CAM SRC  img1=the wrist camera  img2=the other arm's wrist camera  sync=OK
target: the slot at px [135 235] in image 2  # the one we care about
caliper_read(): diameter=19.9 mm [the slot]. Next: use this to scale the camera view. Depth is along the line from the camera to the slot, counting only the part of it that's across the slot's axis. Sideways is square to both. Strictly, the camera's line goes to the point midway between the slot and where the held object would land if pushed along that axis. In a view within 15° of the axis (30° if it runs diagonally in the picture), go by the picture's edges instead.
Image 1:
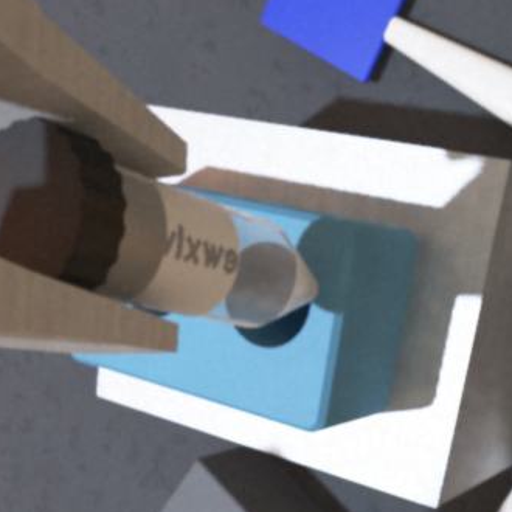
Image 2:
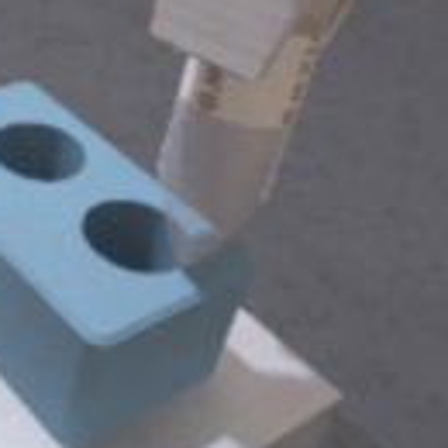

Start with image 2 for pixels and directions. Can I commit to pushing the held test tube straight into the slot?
No. Tilt the held test tube's rear end 10° towards the camera, pivoting on its leading end. Shift the held test tube 9 mm left and 3 mm away from the camera. Then push it straight in.
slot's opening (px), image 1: (266, 295)
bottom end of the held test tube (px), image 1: (308, 289)
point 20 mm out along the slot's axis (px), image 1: (202, 297)
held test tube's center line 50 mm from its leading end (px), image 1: (100, 231)
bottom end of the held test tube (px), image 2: (186, 258)
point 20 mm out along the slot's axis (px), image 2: (160, 149)
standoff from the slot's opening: 1 mm
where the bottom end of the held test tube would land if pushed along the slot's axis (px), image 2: (185, 262)
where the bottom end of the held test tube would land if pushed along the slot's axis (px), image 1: (310, 289)
